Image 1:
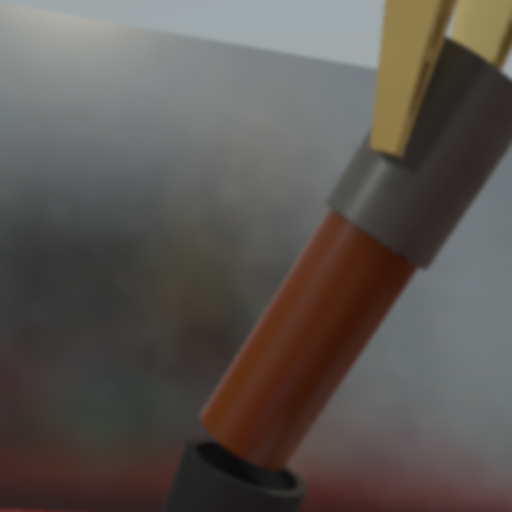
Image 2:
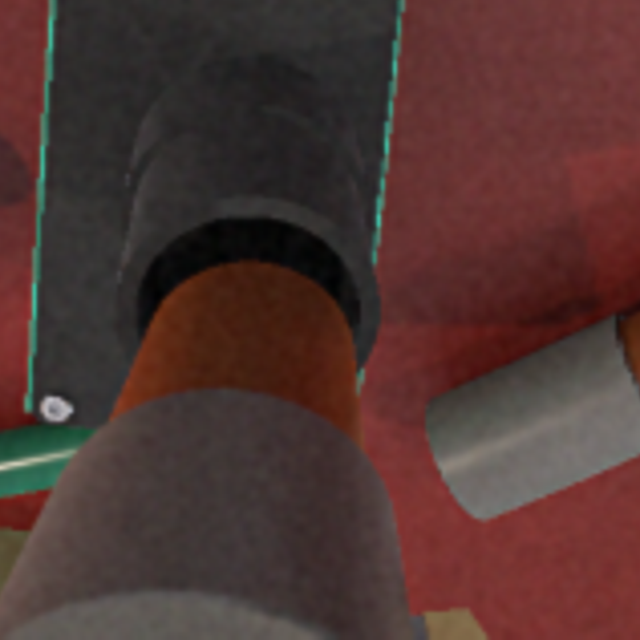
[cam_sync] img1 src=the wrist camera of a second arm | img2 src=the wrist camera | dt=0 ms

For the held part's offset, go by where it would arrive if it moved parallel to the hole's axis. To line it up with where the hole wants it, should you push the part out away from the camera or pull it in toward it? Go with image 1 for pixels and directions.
Pull in
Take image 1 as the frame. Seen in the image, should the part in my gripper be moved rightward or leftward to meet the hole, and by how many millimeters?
Rightward, 4.0 mm
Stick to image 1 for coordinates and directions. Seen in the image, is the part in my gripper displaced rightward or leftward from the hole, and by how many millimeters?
Leftward, 4.0 mm
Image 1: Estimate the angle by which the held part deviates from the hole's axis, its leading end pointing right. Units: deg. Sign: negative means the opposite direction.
-11
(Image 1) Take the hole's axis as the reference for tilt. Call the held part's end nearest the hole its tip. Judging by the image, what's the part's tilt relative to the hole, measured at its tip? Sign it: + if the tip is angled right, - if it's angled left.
-11°
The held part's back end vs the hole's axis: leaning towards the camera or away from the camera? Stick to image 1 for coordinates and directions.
towards
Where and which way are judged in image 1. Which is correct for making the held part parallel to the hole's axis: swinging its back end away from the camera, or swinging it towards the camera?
away
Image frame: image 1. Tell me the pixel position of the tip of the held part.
(243, 440)
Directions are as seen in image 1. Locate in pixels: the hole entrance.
(247, 465)
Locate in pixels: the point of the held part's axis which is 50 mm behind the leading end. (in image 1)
(331, 305)
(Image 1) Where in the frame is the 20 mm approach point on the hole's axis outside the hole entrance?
(270, 407)
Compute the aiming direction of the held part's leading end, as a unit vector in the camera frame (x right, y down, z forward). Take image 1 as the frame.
[-0.54, 0.79, 0.28]
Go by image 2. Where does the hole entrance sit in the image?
(247, 315)
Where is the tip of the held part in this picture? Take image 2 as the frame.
(249, 359)
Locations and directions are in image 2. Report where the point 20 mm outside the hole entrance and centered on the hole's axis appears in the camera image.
(247, 373)
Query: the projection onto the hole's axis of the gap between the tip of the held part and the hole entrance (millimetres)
6.8 mm
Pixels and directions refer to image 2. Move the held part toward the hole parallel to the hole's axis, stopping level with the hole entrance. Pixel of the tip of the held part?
(249, 339)
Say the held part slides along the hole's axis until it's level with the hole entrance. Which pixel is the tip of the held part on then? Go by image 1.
(235, 459)
